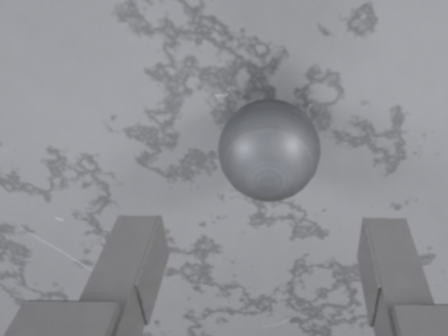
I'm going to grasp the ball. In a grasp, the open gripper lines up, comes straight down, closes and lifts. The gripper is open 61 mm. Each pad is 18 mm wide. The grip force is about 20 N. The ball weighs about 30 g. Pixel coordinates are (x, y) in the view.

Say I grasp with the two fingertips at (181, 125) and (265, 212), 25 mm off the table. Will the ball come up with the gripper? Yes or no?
No
